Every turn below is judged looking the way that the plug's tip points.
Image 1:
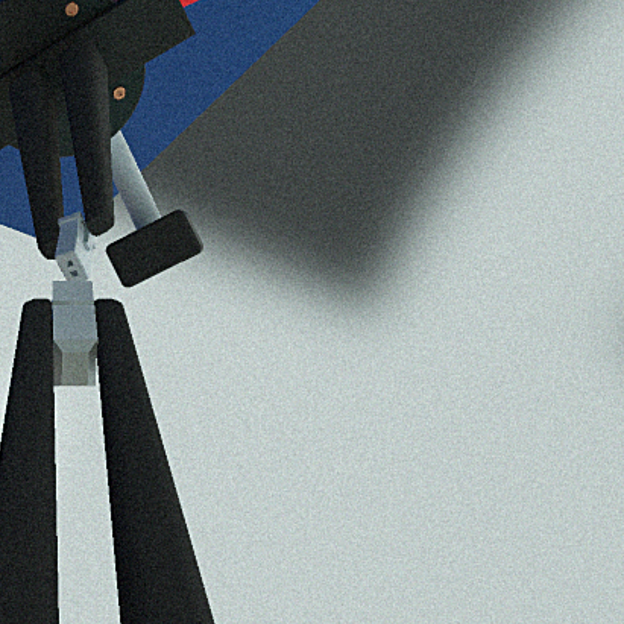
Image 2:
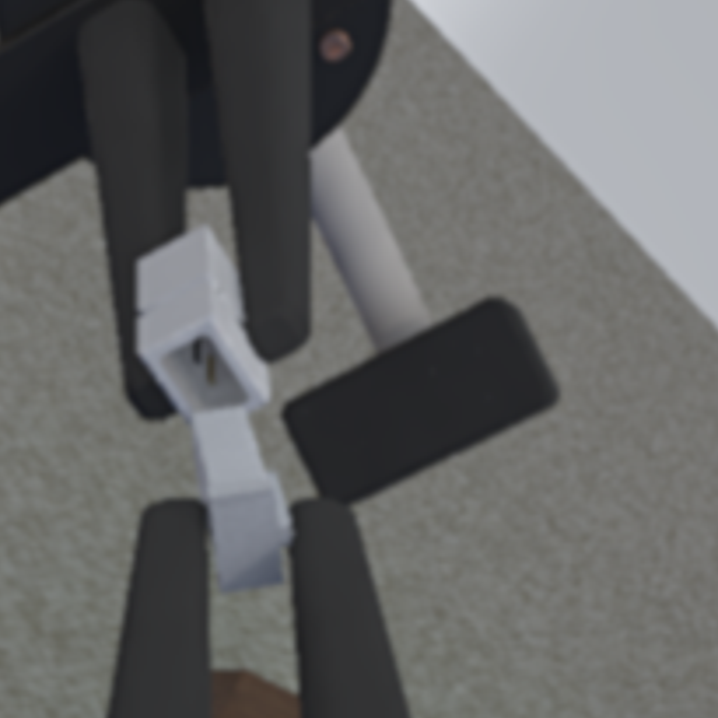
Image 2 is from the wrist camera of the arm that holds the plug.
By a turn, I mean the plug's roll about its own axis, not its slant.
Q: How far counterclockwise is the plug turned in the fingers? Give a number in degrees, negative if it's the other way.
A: 7
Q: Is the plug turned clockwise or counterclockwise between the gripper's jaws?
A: Counterclockwise
